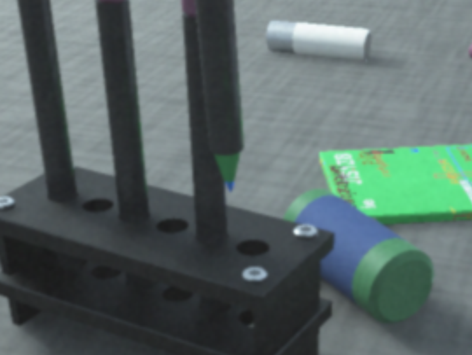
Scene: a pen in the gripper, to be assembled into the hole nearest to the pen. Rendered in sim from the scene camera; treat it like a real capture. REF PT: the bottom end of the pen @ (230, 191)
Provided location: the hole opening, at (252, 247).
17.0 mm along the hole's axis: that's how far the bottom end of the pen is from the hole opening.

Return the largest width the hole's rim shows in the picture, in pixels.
34 px

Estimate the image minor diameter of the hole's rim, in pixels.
16 px

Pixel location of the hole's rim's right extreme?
(270, 247)

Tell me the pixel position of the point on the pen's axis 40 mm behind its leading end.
(216, 26)

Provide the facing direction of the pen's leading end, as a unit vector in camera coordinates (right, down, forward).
[0.04, 0.74, 0.67]

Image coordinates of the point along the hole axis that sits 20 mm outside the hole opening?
(251, 173)

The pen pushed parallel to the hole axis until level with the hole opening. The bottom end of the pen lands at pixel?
(233, 253)

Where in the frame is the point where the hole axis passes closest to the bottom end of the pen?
(251, 185)

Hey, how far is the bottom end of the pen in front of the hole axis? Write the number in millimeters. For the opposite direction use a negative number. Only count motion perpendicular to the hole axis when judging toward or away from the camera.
3

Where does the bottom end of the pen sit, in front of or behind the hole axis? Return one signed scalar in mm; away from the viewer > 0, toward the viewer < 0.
-3

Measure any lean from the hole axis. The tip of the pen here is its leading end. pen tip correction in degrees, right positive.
-2

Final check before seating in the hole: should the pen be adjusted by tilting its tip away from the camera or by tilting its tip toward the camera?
It should be adjusted by tilting its tip 6° toward the camera.

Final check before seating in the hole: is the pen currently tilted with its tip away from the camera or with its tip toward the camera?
It is tilted with its tip 6° away from the camera.
